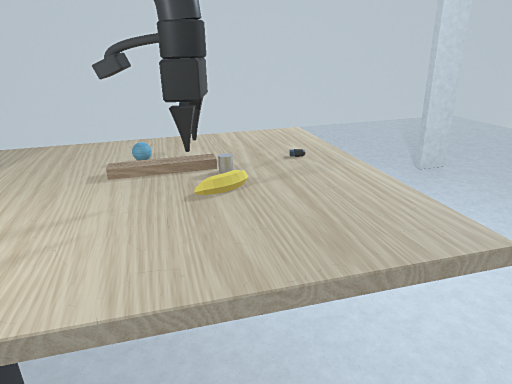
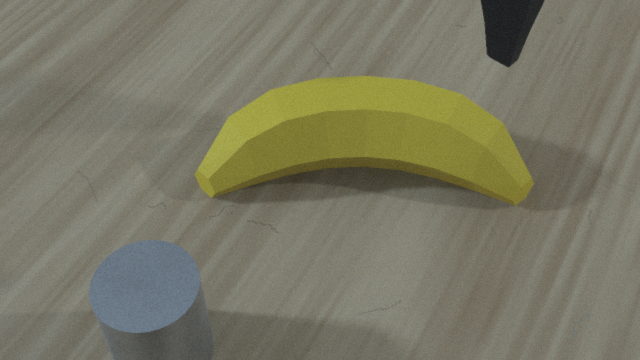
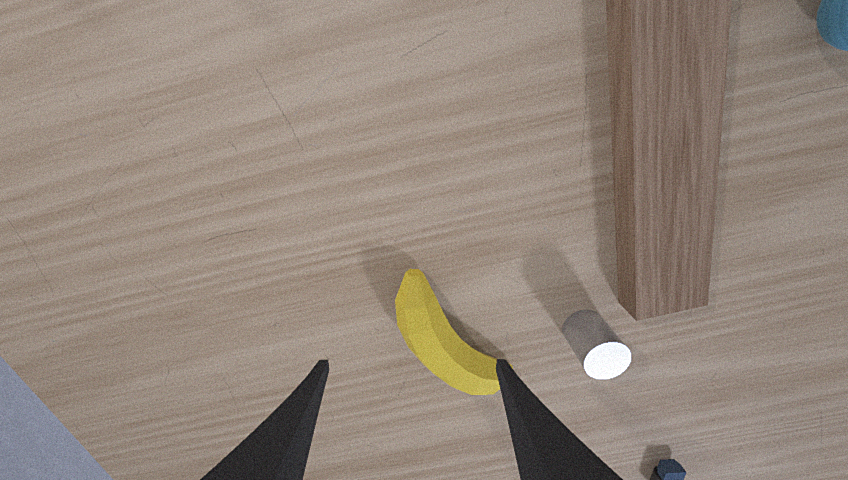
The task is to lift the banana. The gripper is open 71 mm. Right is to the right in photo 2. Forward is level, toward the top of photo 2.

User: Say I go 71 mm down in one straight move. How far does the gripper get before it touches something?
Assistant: All the way
